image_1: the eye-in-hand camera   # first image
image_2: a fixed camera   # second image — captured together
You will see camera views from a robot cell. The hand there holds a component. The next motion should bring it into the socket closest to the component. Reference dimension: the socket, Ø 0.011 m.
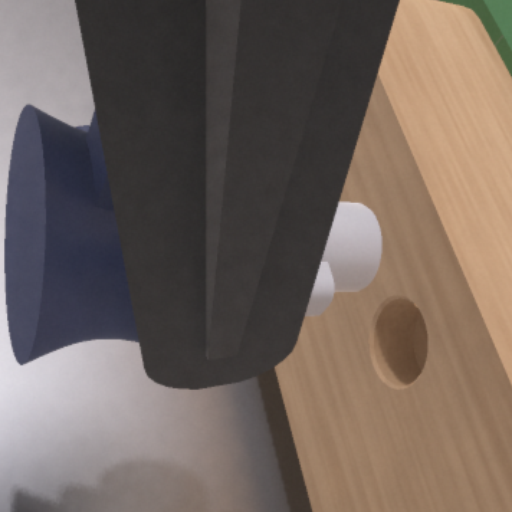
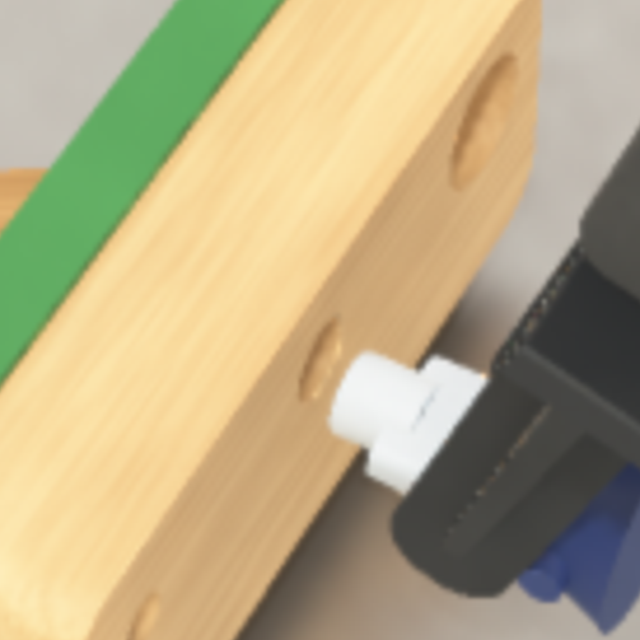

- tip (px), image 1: (357, 247)
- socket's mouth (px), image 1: (397, 342)
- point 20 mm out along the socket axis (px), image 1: (255, 341)
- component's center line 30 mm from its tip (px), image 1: (112, 238)
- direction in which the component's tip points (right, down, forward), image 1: [0.93, 0.02, 0.36]
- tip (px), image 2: (350, 391)
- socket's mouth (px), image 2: (321, 360)
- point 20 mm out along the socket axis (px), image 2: (469, 424)
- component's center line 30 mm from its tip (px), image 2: (578, 496)
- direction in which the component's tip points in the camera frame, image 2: [-0.88, -0.38, 0.29]
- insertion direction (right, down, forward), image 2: [-0.88, -0.35, 0.32]
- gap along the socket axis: 8.2 mm
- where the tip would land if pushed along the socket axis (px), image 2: (289, 364)
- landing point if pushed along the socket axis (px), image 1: (413, 251)

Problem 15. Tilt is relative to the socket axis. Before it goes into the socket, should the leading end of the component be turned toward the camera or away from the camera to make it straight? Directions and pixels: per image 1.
away

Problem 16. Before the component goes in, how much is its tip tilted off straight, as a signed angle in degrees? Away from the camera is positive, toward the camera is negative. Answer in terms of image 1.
-2°

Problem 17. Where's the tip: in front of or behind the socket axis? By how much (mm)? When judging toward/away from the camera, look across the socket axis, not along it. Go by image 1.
in front, 2.7 mm

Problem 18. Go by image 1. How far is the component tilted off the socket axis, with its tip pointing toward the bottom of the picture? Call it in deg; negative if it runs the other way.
-1

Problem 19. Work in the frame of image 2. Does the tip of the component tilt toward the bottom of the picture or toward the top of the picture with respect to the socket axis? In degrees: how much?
up, 1°

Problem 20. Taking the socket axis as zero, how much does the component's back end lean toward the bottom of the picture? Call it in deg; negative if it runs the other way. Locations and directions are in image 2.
1
